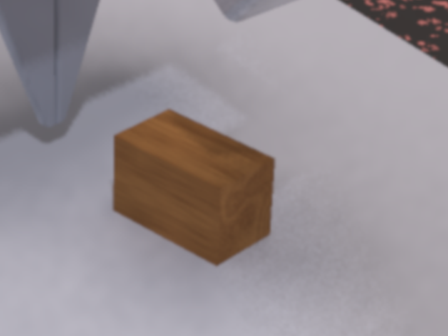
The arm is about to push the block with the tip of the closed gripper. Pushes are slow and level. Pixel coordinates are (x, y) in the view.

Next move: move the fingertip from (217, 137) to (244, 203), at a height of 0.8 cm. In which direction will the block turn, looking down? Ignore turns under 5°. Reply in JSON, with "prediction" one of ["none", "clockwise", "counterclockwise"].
{"prediction": "clockwise"}
